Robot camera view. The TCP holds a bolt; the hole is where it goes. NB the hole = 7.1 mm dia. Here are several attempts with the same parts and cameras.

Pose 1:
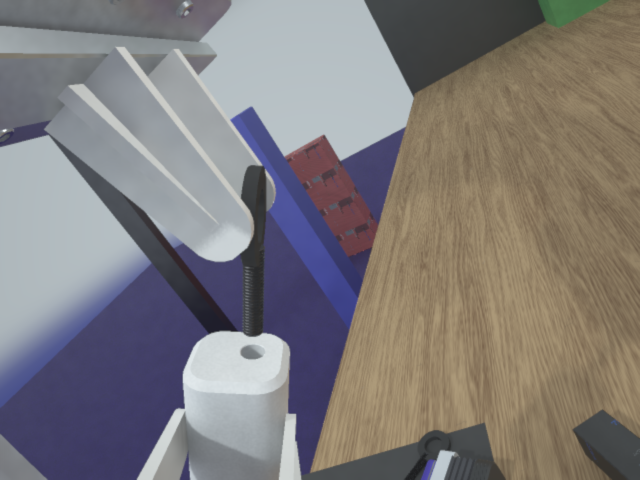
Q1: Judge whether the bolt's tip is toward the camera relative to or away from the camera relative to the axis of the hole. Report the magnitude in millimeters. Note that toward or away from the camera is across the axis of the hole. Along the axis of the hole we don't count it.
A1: Away, 1.4 mm
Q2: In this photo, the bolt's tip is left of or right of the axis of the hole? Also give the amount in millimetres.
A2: 0.0 mm
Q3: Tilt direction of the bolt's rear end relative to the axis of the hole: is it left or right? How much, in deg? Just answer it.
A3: Right, 1°
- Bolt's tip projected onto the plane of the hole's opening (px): (253, 348)

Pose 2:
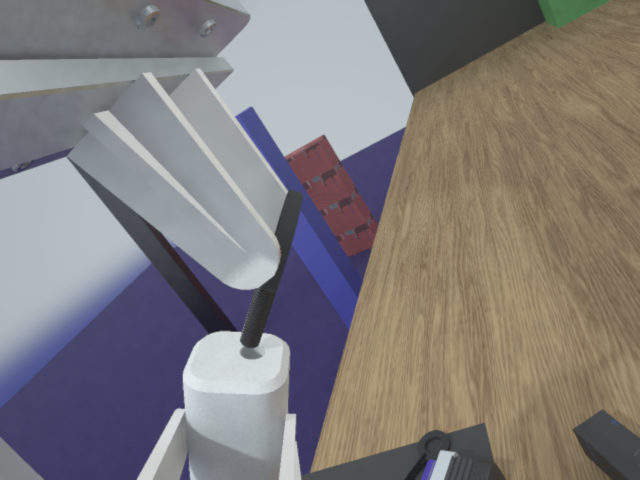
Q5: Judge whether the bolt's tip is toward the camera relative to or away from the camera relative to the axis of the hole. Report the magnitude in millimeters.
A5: Away, 1.1 mm
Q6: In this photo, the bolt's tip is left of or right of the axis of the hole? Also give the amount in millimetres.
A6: Left, 0.9 mm
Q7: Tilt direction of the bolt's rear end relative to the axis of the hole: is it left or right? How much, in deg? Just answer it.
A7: Right, 13°
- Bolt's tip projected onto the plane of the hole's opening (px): (249, 349)

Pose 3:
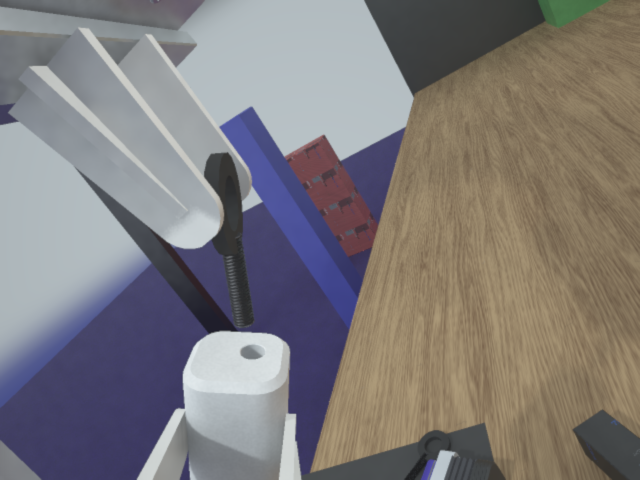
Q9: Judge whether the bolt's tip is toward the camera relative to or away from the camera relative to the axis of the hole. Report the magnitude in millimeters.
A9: Away, 1.2 mm
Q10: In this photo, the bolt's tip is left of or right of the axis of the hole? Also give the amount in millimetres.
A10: Left, 2.3 mm
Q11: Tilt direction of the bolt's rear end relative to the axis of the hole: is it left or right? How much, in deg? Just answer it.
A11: Left, 7°
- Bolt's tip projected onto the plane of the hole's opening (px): (244, 349)

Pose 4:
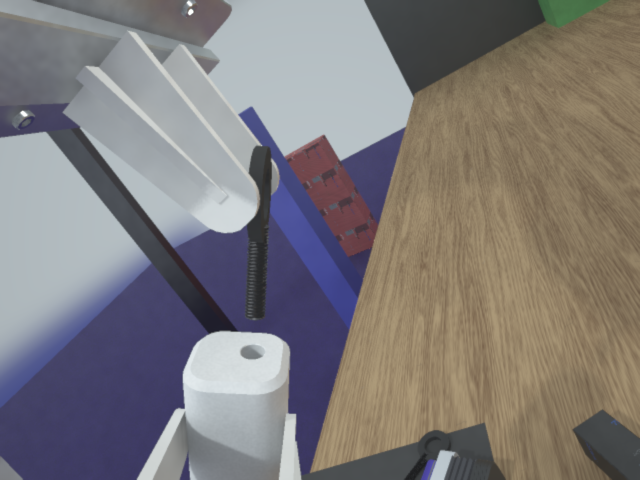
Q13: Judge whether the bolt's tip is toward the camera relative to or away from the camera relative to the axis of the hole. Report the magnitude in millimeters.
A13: Away, 2.8 mm
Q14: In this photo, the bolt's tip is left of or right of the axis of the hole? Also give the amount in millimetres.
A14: Right, 0.6 mm
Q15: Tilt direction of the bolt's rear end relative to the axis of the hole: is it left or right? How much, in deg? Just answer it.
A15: Right, 2°
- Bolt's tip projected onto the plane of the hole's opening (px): (255, 345)
